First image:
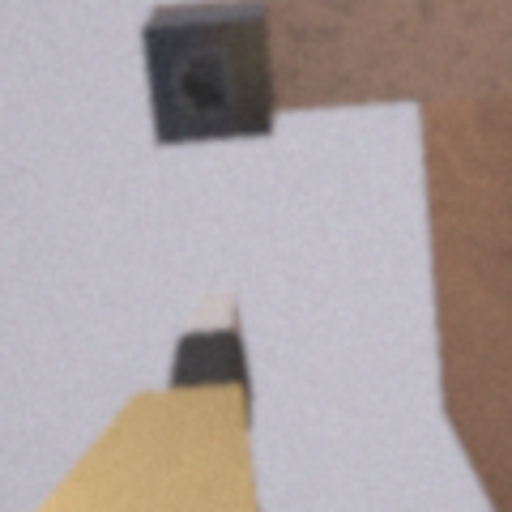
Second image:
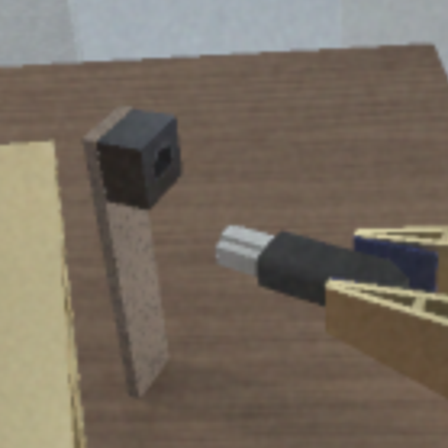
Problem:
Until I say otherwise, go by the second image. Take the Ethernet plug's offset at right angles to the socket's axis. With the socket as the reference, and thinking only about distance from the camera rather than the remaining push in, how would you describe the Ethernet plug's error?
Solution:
Closer to the camera than the target
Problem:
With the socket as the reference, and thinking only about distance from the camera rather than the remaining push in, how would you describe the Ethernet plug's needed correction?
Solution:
Further from the camera
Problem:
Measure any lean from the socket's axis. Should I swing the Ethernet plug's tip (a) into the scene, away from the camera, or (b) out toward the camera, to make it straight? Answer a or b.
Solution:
b
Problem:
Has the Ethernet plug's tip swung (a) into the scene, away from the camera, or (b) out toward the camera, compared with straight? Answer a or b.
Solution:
a
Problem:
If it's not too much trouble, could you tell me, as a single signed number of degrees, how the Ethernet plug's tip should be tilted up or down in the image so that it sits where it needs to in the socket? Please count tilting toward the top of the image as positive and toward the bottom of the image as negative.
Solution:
-3.3°
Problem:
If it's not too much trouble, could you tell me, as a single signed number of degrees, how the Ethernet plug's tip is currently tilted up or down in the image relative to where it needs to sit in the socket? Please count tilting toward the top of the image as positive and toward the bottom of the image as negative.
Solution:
+3.3°
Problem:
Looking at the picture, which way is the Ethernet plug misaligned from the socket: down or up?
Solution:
Down
